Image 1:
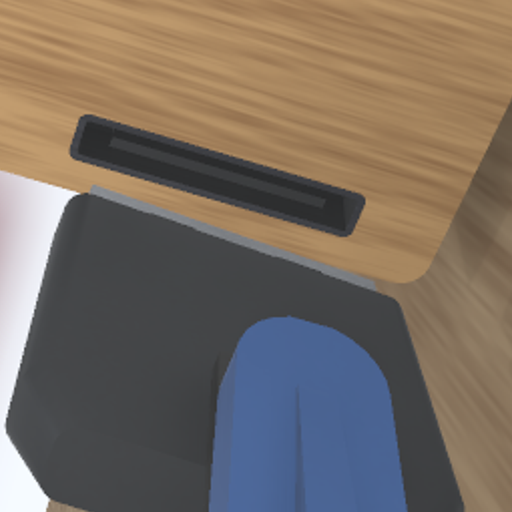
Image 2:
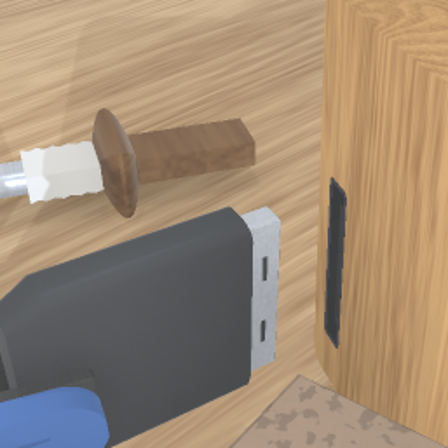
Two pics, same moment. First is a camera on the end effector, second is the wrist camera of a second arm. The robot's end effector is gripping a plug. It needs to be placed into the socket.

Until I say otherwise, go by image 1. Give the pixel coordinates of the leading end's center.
(228, 249)
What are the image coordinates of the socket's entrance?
(218, 176)
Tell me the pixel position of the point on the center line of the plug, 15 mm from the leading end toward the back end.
(231, 317)
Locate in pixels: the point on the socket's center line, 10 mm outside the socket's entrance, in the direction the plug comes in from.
(215, 227)
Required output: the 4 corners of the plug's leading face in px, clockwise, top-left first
(92, 183), (374, 280), (359, 314), (79, 218)
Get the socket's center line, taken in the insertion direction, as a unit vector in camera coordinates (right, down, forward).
[0.01, -0.42, 0.91]
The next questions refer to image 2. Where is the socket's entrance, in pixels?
(334, 268)
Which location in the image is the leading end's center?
(271, 287)
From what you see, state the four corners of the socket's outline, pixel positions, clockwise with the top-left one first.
(332, 181), (344, 196), (336, 344), (326, 329)
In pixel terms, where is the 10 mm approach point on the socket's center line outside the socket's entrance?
(282, 281)
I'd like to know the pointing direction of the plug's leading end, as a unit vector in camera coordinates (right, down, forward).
[0.81, -0.33, 0.48]
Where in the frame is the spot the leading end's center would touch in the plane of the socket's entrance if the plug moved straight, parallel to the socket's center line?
(331, 272)
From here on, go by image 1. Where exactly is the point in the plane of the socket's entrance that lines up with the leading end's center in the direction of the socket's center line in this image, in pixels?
(231, 190)
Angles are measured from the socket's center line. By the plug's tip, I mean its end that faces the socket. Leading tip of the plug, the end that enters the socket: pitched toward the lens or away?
Away
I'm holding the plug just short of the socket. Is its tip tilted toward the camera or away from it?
Away from the camera.
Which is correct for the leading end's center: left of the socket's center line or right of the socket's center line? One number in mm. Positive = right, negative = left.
+2
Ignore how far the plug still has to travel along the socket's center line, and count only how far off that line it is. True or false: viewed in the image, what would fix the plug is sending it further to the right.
False
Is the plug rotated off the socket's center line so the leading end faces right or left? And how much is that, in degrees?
2° left
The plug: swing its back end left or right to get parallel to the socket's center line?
Left
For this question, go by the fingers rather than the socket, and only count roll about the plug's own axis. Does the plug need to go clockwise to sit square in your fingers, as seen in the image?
No
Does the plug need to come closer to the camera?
Yes.
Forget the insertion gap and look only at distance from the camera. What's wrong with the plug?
Too far from the camera.
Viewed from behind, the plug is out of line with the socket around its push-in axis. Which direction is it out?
Clockwise
